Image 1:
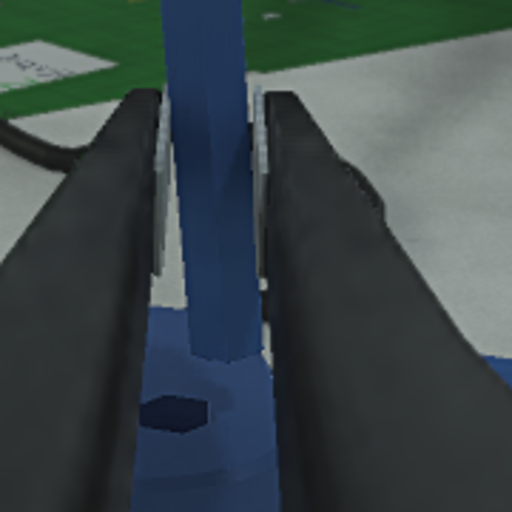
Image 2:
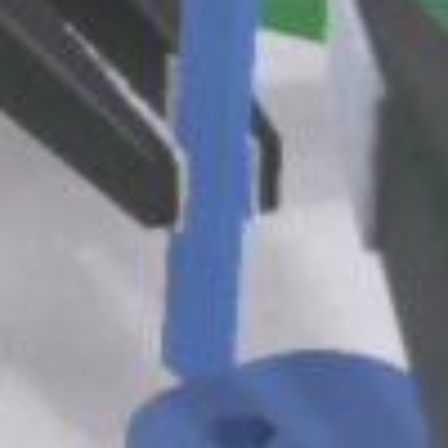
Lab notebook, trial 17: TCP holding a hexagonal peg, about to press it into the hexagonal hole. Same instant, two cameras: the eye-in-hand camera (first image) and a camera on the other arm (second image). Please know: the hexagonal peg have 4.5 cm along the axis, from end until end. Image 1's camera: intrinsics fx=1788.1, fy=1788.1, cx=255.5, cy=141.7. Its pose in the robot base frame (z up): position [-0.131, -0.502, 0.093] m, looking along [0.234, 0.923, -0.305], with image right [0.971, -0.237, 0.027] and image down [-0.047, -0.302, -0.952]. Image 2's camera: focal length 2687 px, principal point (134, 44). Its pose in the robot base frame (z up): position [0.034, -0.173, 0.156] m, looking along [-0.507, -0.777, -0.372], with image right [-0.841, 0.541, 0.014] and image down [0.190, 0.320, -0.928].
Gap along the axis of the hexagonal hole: 7.0 mm
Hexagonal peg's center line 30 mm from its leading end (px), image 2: (215, 73)
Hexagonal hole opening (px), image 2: (240, 430)
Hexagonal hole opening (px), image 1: (174, 413)
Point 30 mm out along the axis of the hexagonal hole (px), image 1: (179, 87)
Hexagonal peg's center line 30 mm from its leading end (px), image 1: (202, 22)
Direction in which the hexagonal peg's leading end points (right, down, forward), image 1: [0.06, 0.91, 0.42]
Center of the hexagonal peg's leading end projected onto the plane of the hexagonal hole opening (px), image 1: (225, 418)
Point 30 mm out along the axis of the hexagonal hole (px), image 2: (249, 153)
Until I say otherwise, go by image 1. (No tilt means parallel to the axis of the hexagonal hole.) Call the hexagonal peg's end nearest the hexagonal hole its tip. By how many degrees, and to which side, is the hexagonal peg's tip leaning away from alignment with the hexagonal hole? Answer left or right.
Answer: 5 degrees, right
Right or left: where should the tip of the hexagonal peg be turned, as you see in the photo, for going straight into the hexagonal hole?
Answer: left
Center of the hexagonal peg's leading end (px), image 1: (227, 345)
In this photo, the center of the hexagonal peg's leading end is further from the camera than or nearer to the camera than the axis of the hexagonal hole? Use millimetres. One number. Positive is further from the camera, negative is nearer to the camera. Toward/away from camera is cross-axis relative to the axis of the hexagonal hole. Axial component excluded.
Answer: -0.8
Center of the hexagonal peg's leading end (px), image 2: (196, 371)
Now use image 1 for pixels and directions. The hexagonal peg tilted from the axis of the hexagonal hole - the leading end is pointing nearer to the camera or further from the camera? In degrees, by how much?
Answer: Further, 7 deg
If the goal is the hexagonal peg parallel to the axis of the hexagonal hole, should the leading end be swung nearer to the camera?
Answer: Yes
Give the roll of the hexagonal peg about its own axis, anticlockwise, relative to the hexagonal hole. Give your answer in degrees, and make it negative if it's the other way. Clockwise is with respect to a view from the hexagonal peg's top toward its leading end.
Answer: -13
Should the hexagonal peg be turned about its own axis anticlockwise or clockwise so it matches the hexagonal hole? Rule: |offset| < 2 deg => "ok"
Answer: Anticlockwise
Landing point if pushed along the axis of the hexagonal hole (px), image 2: (194, 434)
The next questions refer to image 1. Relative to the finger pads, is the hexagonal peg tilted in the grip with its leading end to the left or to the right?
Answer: Right
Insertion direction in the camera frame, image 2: [-0.01, 0.93, 0.37]
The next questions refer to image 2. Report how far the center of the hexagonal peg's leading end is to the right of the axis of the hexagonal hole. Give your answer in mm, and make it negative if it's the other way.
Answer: -4.5
